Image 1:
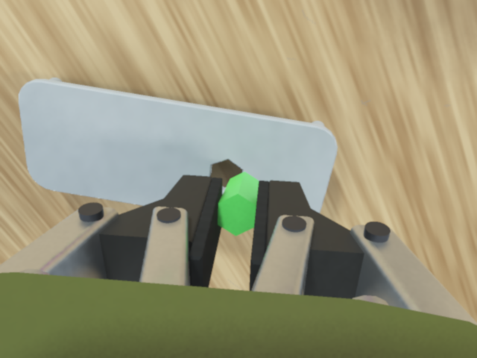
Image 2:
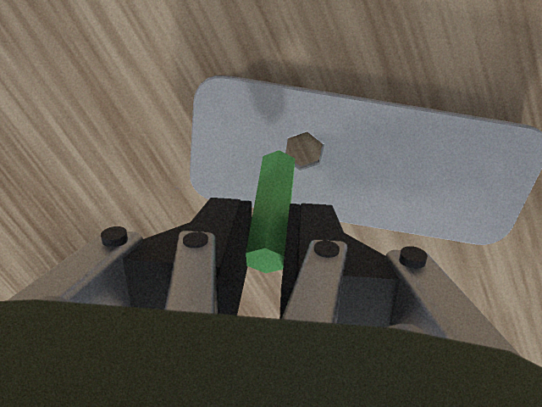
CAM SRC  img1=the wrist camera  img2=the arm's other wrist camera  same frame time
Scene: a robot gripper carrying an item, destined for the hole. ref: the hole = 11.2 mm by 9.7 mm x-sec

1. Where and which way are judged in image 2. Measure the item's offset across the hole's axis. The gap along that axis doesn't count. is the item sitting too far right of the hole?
no

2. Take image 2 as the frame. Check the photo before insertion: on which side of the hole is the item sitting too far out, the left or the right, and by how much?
The left, 6.2 mm

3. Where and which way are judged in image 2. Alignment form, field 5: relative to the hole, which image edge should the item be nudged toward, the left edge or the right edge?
Right edge

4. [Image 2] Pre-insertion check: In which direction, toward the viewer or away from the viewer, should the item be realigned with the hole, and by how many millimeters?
Toward the viewer, 1.1 mm

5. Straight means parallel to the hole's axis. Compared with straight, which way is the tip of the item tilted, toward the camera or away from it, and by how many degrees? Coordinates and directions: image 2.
Toward the camera, 19°

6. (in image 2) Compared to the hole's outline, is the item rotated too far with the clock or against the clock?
against

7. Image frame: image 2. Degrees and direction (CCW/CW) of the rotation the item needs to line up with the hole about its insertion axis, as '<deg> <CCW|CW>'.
7 CW

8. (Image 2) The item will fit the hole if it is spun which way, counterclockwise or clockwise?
clockwise
